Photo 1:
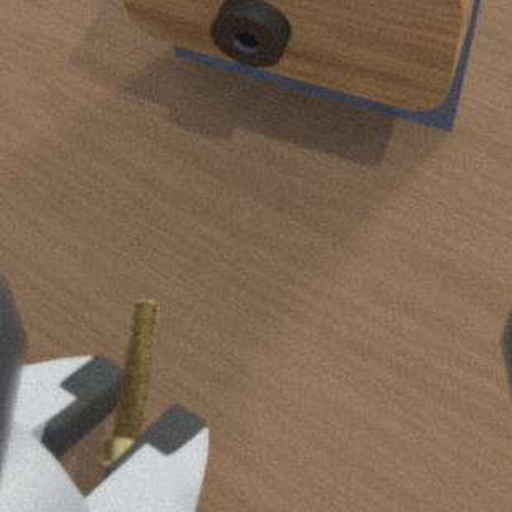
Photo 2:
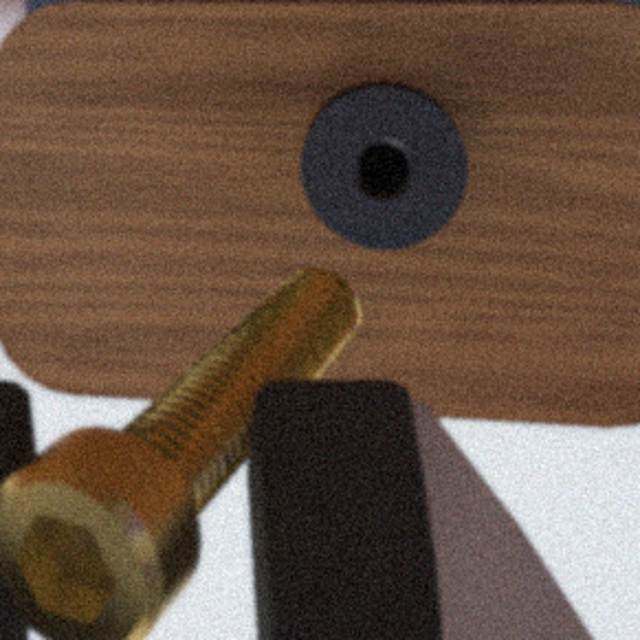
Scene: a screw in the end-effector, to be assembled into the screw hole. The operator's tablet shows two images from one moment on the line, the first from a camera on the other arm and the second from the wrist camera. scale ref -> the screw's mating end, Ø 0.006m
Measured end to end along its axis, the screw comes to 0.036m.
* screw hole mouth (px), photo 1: (246, 42)
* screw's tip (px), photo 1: (147, 305)
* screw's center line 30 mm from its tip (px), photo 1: (124, 443)
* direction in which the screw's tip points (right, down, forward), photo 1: [0.06, -0.71, 0.70]
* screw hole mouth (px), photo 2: (383, 168)
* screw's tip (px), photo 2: (322, 306)
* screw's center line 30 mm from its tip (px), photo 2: (121, 510)
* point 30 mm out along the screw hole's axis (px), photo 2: (387, 219)
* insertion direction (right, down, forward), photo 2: [0.17, -0.07, 0.98]
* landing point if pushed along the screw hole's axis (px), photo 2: (342, 140)
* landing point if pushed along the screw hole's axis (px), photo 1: (264, 55)
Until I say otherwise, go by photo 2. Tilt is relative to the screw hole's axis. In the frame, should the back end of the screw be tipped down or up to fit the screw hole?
up
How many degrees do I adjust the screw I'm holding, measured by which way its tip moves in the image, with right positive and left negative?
-17°
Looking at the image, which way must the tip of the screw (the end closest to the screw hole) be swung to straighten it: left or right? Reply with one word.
left
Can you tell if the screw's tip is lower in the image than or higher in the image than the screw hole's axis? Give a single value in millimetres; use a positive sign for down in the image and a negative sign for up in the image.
-4
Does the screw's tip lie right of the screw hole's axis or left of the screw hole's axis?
left
